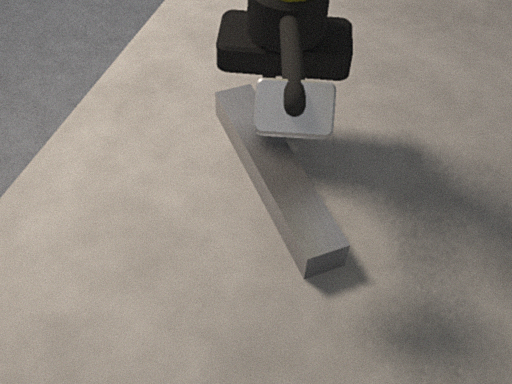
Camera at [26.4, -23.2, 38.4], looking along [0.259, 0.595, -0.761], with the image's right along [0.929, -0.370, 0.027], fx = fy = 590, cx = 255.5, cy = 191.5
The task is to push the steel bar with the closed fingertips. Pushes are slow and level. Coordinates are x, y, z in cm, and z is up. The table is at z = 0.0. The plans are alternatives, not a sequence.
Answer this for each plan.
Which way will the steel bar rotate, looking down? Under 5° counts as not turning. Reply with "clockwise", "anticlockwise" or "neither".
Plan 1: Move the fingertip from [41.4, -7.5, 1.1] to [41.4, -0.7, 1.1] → neither
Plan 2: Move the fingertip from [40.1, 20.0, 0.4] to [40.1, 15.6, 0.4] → neither
